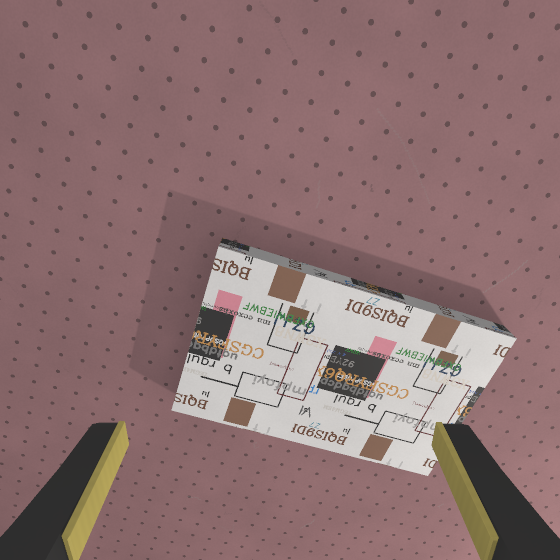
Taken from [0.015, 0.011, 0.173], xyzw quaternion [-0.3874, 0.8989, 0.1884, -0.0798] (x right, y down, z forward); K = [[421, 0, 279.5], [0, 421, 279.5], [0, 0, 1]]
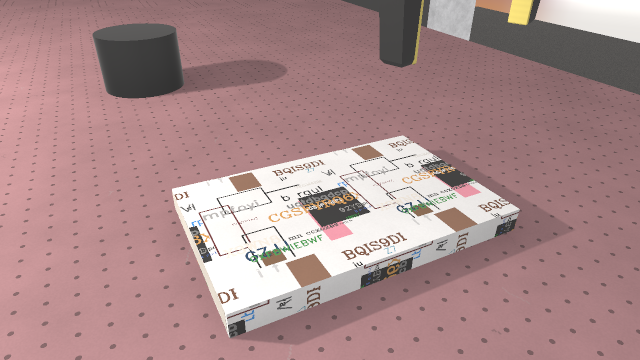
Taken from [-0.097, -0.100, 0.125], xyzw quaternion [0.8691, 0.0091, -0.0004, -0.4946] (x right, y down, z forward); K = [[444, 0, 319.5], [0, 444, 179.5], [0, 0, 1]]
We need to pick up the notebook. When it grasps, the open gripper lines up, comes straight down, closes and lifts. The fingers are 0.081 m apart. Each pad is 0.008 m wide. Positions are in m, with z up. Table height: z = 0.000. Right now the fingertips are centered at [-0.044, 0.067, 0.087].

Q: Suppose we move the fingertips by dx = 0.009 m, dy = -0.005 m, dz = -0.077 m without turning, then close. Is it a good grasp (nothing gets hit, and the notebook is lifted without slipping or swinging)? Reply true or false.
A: false

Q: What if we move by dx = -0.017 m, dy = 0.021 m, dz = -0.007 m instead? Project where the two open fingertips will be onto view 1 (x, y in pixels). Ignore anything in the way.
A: [135, 482] and [400, 482]

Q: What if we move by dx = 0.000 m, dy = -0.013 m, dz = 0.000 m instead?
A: [158, 406] and [473, 407]

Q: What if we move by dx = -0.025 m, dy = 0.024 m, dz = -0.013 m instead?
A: [153, 484] and [401, 485]
